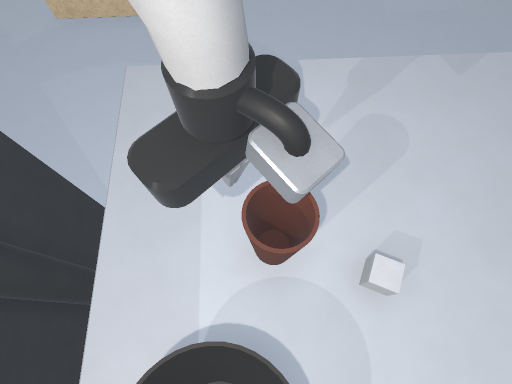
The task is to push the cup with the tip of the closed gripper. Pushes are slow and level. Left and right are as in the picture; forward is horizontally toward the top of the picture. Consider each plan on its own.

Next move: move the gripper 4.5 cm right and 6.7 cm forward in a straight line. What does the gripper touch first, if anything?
Nothing

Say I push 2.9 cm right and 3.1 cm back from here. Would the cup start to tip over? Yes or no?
Yes

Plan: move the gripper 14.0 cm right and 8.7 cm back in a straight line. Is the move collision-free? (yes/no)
no

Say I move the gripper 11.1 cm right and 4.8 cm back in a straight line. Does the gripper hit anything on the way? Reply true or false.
true
